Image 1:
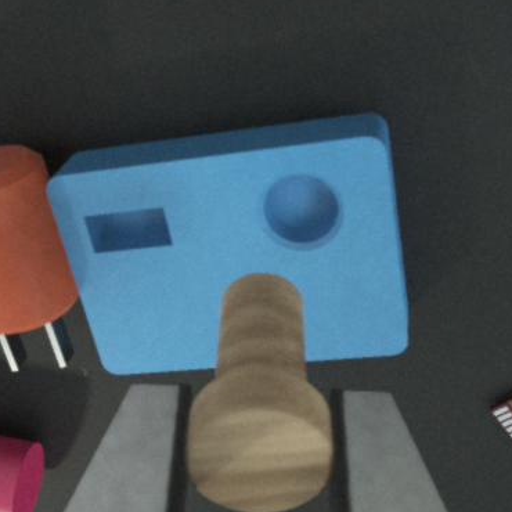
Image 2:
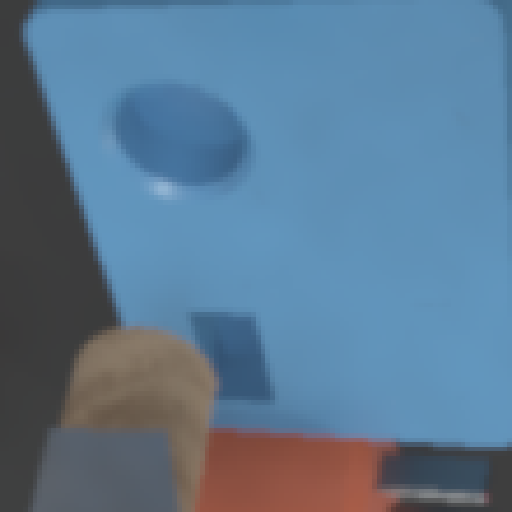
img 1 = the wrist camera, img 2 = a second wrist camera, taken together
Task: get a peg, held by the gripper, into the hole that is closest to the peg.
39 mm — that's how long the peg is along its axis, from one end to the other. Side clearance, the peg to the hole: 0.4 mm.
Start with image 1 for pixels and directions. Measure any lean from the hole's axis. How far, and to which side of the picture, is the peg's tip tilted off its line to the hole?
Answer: 9° to the left

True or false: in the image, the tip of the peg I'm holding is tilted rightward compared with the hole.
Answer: False

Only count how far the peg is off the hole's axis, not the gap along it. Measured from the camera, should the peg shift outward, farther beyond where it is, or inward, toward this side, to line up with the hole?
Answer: Inward

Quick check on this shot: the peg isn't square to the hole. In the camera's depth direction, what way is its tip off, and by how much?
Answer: Toward the camera, 4°

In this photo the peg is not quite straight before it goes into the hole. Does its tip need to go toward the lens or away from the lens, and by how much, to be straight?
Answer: Away from the lens, 4°

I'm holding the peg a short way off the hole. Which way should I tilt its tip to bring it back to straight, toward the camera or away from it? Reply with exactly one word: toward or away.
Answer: away

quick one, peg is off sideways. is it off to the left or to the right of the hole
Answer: to the left
